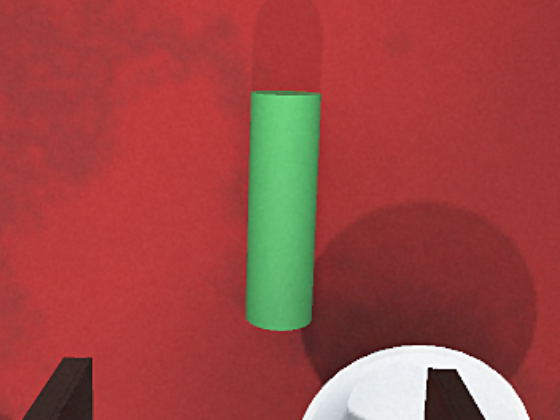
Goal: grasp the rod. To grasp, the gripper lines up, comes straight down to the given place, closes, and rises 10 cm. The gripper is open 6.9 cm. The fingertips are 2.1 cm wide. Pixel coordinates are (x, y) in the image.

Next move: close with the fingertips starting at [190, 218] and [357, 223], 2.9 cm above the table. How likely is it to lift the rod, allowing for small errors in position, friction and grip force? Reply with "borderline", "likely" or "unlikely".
unlikely
